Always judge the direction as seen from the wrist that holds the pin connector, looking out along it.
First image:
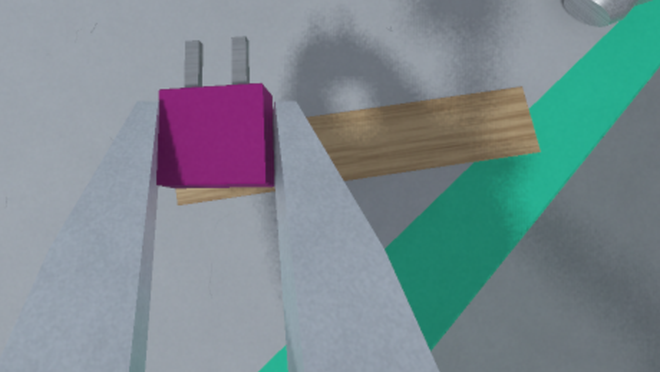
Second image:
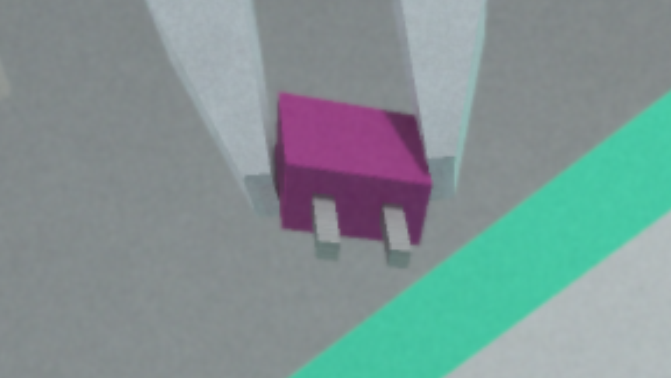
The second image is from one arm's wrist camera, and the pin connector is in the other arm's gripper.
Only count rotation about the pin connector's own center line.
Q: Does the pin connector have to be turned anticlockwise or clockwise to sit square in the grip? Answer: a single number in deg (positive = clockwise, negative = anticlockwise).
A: +15
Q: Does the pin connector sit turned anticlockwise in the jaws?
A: Yes
